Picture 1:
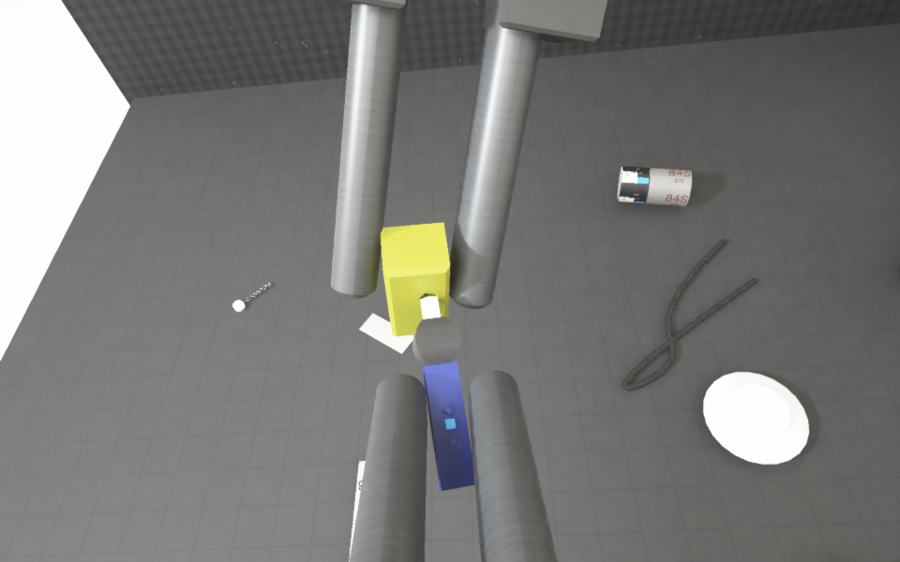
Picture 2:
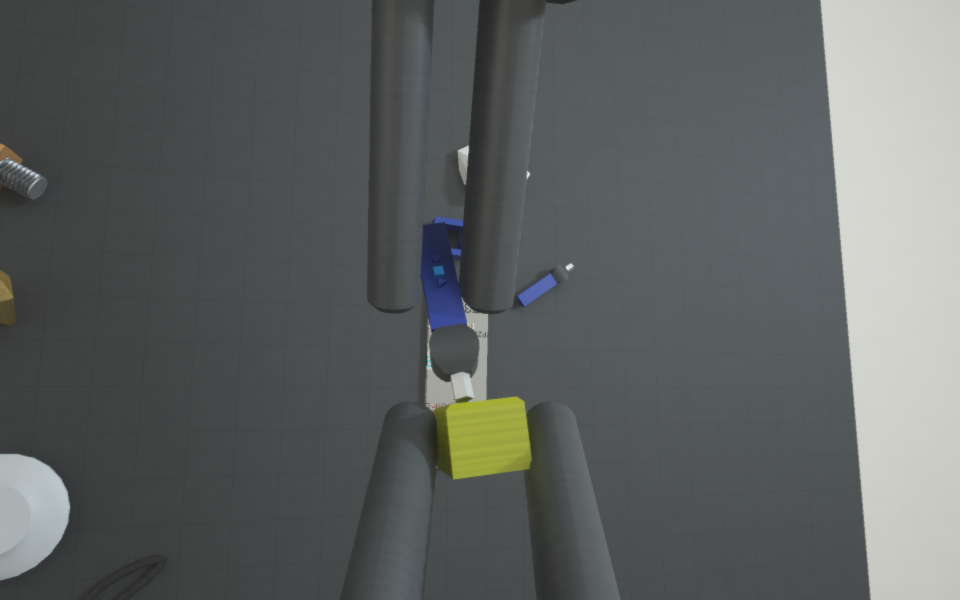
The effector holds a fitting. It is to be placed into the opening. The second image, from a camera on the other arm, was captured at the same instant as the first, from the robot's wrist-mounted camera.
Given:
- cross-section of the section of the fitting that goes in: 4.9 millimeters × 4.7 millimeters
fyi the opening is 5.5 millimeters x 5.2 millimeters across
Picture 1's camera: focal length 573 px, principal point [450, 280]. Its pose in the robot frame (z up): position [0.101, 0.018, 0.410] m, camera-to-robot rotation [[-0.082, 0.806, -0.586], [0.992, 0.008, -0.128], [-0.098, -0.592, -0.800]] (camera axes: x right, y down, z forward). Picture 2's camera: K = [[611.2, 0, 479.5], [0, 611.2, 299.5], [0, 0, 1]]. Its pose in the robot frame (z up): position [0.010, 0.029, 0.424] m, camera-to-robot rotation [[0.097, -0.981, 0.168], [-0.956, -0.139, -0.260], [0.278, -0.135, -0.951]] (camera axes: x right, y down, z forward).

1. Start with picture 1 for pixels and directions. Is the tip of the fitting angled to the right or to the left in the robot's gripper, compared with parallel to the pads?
Left

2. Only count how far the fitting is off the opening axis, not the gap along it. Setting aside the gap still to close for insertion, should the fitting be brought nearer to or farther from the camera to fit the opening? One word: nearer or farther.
farther

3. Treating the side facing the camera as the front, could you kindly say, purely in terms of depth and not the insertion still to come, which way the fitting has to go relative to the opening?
Toward the back

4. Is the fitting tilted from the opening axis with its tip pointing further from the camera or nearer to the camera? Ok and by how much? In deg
18° nearer
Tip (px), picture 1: [429, 298]
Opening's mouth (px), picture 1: [428, 298]
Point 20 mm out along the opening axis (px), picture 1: [436, 362]
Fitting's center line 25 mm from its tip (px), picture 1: [442, 387]
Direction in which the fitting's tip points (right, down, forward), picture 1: [-0.16, -0.95, 0.26]
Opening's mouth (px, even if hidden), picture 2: [463, 403]
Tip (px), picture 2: [463, 399]
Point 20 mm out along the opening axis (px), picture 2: [454, 322]
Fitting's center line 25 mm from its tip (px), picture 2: [445, 309]
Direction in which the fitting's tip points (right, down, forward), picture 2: [0.20, 0.87, -0.46]
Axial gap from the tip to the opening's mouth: 1 mm
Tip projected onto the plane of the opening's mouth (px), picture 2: [464, 403]
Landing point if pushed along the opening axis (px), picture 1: [428, 295]
